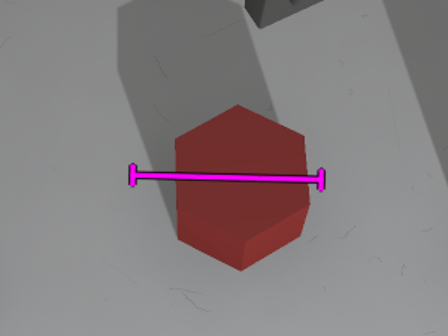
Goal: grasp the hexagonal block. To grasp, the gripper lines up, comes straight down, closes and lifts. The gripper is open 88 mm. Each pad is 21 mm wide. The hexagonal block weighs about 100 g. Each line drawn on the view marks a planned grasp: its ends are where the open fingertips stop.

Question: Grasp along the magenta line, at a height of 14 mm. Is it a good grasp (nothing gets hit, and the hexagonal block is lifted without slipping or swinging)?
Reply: Yes.
